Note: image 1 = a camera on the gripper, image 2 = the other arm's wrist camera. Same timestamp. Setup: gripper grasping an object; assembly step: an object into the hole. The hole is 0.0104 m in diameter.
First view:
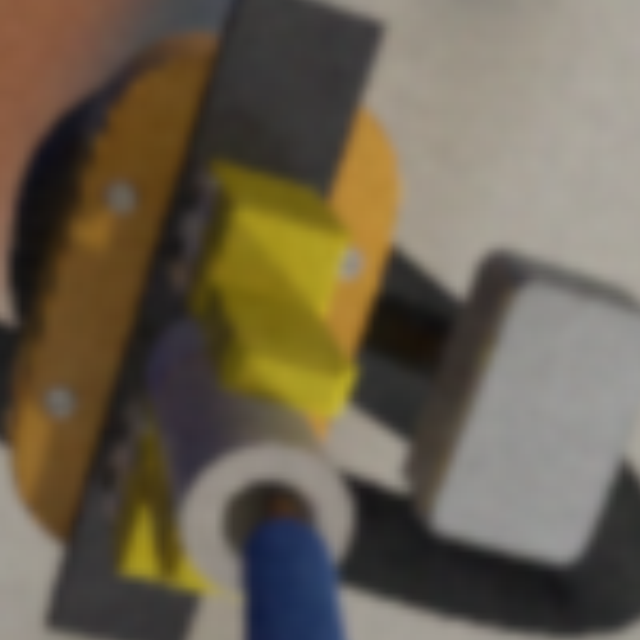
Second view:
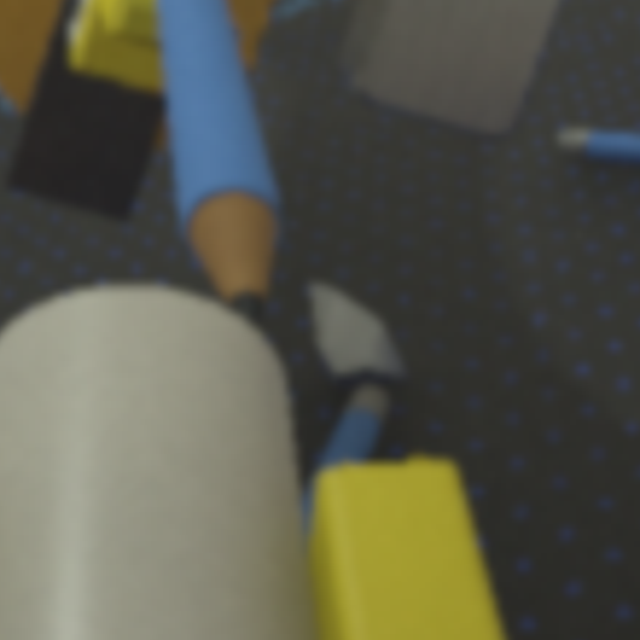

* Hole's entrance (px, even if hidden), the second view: [132, 398]
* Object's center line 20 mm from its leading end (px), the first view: [288, 581]
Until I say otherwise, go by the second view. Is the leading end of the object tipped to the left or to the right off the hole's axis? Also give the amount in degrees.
2 deg right
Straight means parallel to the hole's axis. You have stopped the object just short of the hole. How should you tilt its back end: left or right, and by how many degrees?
Right, 2°
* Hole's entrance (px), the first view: [267, 524]
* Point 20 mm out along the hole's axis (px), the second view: [137, 226]
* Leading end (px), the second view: [251, 330]
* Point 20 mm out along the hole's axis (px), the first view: [299, 608]
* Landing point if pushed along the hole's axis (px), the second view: [262, 433]
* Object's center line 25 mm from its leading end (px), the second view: [223, 180]
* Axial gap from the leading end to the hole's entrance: 11.1 mm
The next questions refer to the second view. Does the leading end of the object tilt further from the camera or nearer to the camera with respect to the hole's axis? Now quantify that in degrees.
6 deg nearer
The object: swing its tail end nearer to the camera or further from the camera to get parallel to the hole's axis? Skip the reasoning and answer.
Nearer
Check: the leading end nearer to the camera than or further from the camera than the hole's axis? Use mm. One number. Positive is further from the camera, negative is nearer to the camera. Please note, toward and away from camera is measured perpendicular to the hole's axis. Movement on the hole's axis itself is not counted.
+3.6
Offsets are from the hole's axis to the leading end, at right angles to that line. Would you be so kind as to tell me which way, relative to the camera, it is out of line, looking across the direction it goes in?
Away from the camera
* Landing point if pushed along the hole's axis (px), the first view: [262, 451]
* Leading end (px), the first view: [278, 492]
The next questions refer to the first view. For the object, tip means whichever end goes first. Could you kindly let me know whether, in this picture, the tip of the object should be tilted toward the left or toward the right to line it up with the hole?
The tip should be tilted toward the left.
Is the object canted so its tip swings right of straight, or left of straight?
Right
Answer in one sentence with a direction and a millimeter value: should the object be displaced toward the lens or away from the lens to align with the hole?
It should be displaced 8.4 mm away from the lens.
